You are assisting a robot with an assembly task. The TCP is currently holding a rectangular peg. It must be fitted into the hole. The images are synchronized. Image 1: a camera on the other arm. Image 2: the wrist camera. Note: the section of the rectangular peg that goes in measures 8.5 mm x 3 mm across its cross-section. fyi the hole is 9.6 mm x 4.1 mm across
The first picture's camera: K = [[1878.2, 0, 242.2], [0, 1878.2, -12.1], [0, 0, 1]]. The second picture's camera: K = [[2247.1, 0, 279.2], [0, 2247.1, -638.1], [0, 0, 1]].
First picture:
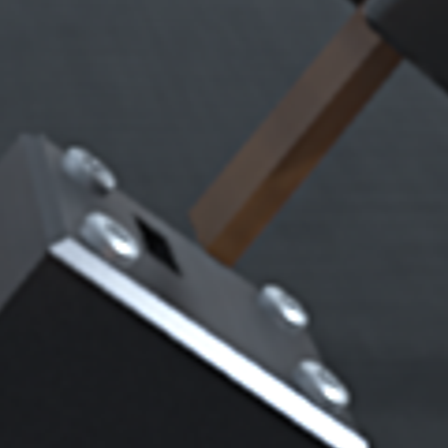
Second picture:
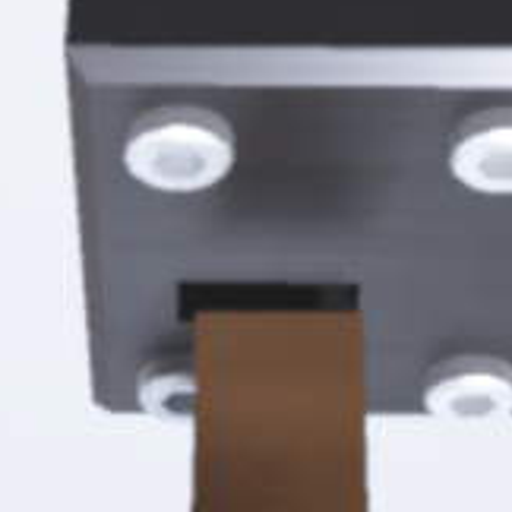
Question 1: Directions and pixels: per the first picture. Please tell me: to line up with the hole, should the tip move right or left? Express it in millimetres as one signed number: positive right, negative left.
-3

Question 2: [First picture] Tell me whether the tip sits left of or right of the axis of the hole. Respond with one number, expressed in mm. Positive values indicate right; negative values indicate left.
3

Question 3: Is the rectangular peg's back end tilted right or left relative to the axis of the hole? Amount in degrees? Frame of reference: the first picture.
0°
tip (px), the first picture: (206, 242)
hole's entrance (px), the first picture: (157, 244)
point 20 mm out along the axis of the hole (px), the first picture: (299, 72)
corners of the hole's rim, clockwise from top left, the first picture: (131, 211), (166, 236), (183, 279), (147, 253)
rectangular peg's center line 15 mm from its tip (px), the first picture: (313, 113)
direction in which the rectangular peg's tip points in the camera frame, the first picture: [-0.63, 0.77, 0.08]
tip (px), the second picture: (279, 322)
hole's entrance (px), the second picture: (267, 302)
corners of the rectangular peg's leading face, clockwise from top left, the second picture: (196, 307), (363, 307), (362, 337), (197, 337)
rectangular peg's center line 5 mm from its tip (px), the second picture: (279, 419)
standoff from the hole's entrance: 3 mm
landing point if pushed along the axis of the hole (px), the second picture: (279, 269)
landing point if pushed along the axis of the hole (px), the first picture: (186, 267)

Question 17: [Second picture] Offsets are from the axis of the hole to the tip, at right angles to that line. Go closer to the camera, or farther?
Farther.

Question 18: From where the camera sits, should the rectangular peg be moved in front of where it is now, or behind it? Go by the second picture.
behind
